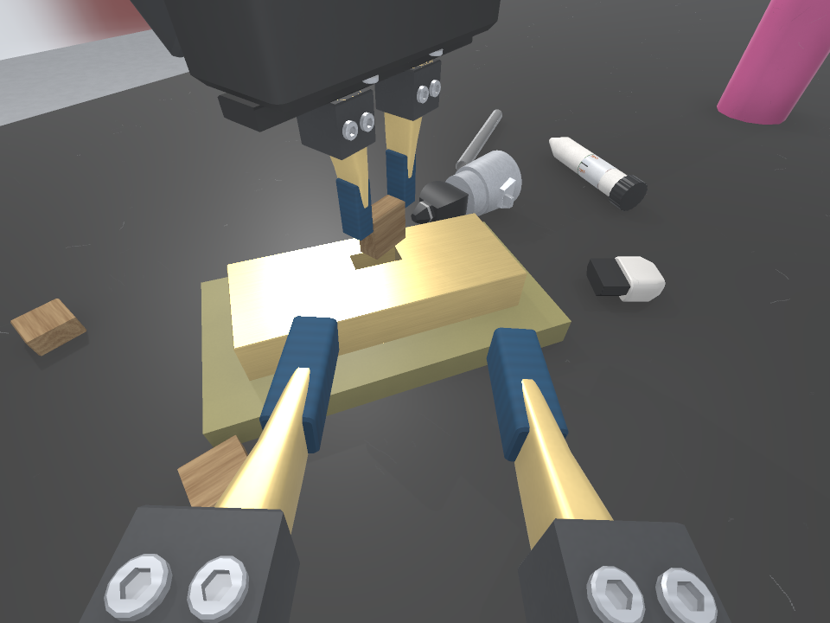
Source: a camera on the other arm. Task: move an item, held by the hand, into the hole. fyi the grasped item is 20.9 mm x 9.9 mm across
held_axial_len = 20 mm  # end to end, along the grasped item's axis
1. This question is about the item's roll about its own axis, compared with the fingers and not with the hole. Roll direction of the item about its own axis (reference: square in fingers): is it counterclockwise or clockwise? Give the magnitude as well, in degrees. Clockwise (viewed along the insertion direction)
1° clockwise
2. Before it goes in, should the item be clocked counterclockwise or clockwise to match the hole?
clockwise
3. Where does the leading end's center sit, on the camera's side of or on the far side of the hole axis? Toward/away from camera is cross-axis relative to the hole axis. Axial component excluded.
far side
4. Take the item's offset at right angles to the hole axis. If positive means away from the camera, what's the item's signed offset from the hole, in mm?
+7.2 mm
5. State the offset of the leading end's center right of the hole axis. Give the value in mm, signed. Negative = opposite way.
4.0
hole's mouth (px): (375, 257)
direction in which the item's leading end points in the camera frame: [0.00, 0.69, 0.73]
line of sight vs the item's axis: 53°
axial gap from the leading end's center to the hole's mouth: 1.2 mm
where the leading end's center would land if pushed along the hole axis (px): (383, 247)
